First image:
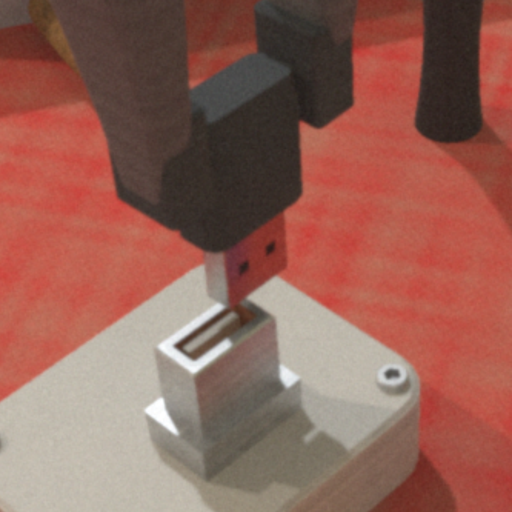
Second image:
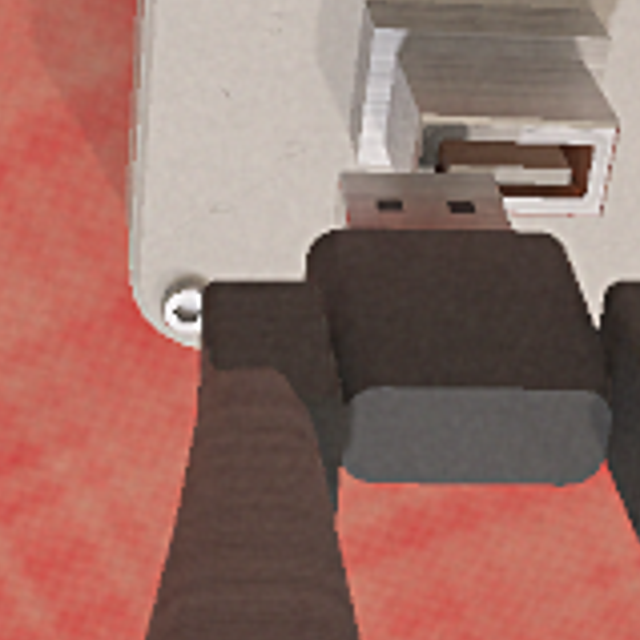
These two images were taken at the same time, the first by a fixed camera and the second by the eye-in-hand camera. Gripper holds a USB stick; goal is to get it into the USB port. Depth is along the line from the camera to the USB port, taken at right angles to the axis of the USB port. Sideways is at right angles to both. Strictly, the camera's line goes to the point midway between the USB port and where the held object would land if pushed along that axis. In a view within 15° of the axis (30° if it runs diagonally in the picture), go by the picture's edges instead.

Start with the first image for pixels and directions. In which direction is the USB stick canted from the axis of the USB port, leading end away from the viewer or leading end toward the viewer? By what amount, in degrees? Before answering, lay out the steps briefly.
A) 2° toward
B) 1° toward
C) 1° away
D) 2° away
Leading end at [248, 282]
30 mm back along its center line: [232, 101]
If it were straight, that would be at [230, 106]
The difference has a component of 4.9 px away from the viewer
At about 4.79 px/mm, that's 4.9 / 4.79 = 1.0 mm
Its rear end leans asin(1.0 / 30) = 2° that way, so its leading end points toward the viewer
Final answer: A
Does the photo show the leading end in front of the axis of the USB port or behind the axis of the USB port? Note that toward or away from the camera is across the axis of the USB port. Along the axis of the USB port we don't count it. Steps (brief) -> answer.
The first image: leading end at [248, 282], USB port at [215, 330]
The second image: leading end at [413, 197], USB port at [513, 169]
Let g be the gap along the axis, d the offset away from the first image's camera, and s the offset to the right in the first image
s ≈ 5.4 mm
In the first image it looks 6.2 mm out along the axis: 0.71 g + 0.7 d - 0.01 s = 6.2
In the second image it looks -7.7 mm across the axis (right is positive): -0.94 d - 0.35 s = -7.7
Solving: g = 2.7 mm, d = 6.2 mm
Final answer: Behind
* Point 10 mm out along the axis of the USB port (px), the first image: [208, 278]
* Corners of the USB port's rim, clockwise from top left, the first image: [171, 346], [235, 300], [258, 316], [194, 362]
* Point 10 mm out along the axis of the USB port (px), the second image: [539, 228]
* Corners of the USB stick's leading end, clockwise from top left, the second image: [337, 170], [494, 172], [488, 224], [333, 222]
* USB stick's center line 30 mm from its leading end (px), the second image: [470, 418]
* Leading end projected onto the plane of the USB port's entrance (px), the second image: [408, 181]
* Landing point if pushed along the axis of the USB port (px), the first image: [249, 296]
